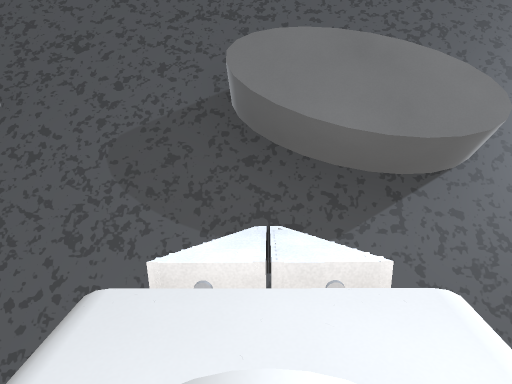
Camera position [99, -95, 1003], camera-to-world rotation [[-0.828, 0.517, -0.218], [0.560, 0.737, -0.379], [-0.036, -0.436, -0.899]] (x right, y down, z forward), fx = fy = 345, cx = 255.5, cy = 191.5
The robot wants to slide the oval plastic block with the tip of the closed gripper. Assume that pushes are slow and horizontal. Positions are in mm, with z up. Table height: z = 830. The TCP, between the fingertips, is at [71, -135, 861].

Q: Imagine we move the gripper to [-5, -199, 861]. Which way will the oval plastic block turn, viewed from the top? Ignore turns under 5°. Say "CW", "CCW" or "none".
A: CW

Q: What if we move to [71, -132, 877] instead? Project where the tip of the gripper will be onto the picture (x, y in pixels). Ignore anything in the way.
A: [273, 226]

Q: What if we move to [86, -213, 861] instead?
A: [156, 129]

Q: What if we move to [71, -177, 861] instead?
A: [219, 165]

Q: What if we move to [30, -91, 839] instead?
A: [393, 275]

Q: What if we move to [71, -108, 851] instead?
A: [304, 289]
